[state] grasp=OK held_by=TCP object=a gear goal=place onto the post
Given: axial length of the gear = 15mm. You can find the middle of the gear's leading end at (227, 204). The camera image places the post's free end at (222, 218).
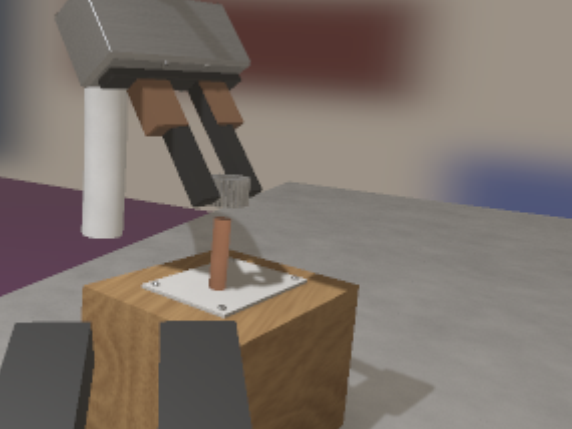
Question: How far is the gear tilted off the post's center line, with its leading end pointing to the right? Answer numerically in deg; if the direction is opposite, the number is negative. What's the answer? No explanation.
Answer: 2

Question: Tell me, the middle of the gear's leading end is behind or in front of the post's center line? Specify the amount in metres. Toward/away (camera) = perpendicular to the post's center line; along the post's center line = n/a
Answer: Can't tell exactly from this view: probably between 0.011 m in front and 0.011 m behind. I'd look again from closer, or from another side.

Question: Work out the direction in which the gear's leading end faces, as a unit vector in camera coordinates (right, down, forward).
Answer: [-0.04, 0.99, 0.13]

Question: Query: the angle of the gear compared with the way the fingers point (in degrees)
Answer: 35

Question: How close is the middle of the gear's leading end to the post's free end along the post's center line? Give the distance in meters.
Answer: 0.008 m

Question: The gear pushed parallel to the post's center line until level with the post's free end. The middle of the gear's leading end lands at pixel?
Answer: (226, 217)
